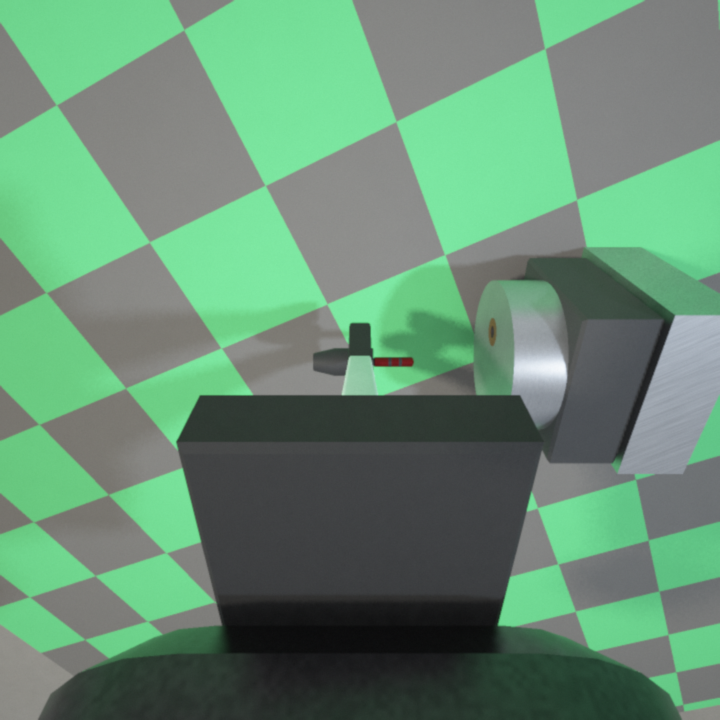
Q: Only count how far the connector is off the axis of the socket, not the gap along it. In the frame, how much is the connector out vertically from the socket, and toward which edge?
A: 10 mm, toward the bottom edge
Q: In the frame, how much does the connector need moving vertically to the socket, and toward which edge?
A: 10 mm, toward the top edge
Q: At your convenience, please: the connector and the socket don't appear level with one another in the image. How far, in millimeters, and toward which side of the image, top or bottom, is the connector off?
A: Toward the bottom, 10 mm
